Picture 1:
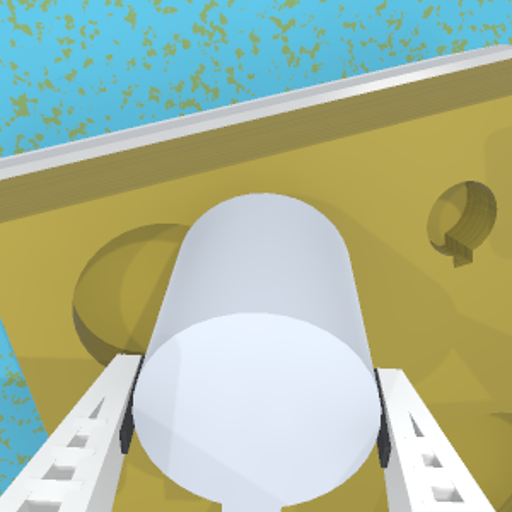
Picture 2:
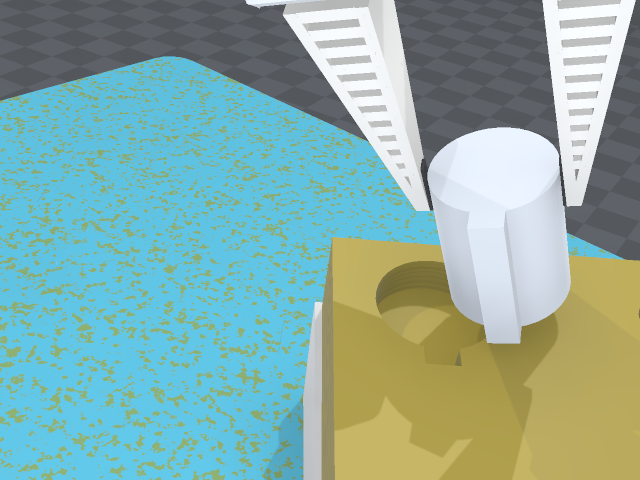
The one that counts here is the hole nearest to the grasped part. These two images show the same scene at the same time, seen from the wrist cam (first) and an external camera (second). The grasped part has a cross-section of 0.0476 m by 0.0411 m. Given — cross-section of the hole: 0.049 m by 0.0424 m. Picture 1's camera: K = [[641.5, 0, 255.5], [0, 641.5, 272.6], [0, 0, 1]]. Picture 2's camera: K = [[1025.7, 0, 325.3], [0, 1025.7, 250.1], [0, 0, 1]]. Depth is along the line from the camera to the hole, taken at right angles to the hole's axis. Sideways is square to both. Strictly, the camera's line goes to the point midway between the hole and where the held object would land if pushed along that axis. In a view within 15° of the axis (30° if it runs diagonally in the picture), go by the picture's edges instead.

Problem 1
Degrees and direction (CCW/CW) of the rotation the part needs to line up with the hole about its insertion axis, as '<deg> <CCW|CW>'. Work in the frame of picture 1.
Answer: 12 CCW
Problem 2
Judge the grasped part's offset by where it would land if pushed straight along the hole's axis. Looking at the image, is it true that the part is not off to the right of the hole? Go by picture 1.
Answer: No
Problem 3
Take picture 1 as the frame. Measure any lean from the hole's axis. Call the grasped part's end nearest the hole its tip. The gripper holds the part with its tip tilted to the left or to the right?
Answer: The tip is tilted to the right.
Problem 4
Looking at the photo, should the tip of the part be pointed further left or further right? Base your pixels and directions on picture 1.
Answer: It should be pointed further left.
